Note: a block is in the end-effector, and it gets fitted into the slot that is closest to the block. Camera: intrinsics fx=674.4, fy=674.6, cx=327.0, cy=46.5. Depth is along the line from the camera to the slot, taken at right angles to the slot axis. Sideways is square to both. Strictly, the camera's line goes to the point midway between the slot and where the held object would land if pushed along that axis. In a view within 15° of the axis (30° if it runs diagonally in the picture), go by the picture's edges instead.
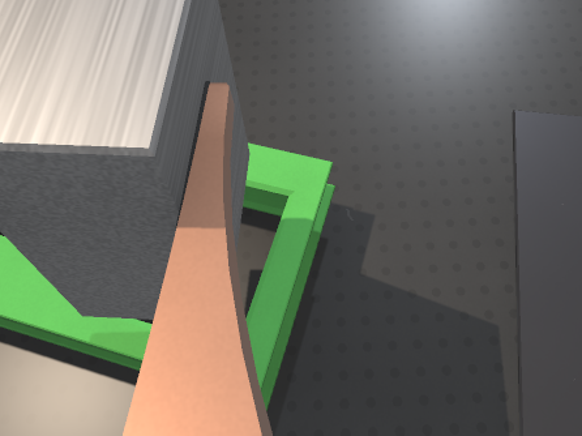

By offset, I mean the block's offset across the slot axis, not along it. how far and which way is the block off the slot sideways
5.4 mm left

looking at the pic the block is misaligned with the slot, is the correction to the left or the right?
to the right

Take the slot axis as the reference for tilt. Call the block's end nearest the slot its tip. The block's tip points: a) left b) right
a

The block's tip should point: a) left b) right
b

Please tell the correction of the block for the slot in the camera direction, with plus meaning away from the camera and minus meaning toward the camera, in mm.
+4.5 mm

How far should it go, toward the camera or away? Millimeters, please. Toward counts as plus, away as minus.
-4.5 mm

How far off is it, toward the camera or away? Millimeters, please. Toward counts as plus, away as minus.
+4.5 mm

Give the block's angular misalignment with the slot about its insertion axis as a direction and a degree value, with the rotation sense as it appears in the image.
anticlockwise 13 deg

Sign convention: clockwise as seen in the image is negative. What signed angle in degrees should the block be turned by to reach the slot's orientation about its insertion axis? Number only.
-13

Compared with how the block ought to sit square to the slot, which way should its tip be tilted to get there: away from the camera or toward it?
Toward it

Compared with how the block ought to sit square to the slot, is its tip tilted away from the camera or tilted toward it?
Away from the camera
